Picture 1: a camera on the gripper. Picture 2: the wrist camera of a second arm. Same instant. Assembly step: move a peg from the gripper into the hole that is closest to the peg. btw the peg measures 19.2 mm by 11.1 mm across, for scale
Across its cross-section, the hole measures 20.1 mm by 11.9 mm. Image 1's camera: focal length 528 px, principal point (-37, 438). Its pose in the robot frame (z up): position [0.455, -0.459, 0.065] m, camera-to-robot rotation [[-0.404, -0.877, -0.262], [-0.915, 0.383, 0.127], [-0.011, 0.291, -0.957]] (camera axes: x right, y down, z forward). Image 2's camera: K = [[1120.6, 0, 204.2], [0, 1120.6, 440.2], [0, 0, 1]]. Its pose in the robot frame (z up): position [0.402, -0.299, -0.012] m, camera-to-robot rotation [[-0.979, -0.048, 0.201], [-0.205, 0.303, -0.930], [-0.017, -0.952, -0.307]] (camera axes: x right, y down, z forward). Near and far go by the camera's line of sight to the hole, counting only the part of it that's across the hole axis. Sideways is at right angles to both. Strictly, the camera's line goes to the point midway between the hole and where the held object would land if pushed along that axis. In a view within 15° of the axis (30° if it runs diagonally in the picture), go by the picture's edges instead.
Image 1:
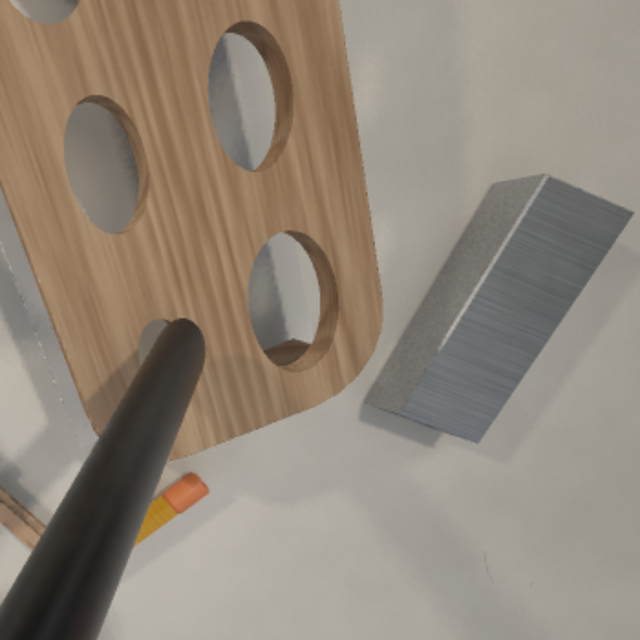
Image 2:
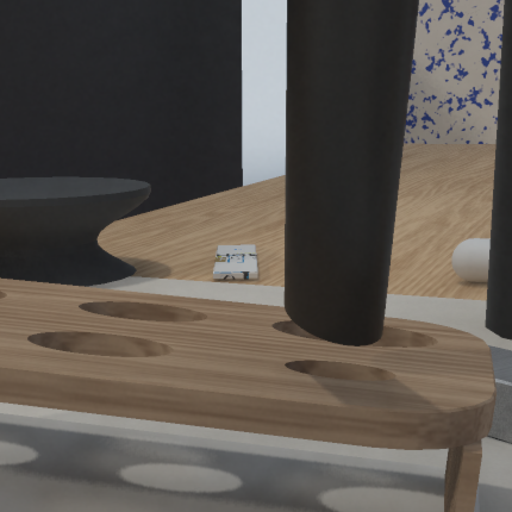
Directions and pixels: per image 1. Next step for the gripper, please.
Tilt the peg's back end 26 degrees up in the image and 22 degrees away from the camera, pivoting on its tip. Twist it 23 degrees counterclockwise, as seen from its back end. Shift the peg 1.2 mm down in the image and 1.8 mm away from the camera. Then guide it straight in.
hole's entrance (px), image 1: (165, 358)
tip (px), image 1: (177, 359)
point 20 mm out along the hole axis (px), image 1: (201, 379)
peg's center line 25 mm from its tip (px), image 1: (151, 414)
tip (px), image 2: (332, 317)
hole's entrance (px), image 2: (339, 370)
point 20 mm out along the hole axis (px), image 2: (351, 259)
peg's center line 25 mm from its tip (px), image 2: (339, 207)
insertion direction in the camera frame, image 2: [-0.06, 0.95, 0.32]
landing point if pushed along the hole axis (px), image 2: (327, 369)
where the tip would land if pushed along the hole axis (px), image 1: (162, 350)
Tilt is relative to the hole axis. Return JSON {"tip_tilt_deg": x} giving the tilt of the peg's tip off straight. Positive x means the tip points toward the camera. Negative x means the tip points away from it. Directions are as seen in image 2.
{"tip_tilt_deg": -34}
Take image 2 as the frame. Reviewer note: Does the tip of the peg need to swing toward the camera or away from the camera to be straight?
The tip needs to swing 34° toward the camera.
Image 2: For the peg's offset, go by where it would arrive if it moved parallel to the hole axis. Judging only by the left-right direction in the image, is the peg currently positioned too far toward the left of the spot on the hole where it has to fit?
Yes
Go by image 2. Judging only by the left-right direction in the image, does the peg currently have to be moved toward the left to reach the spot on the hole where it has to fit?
No
